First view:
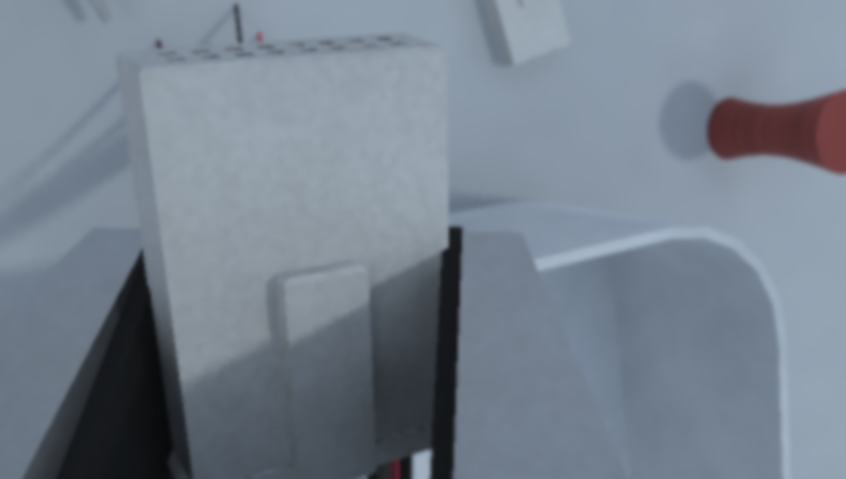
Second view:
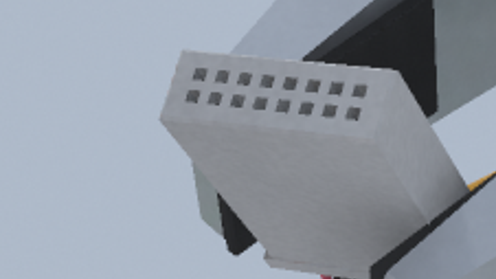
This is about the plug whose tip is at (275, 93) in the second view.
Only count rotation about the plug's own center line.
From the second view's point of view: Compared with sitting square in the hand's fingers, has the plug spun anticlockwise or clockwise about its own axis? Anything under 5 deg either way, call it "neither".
anticlockwise
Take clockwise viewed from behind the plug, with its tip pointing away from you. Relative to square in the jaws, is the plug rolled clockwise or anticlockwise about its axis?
clockwise
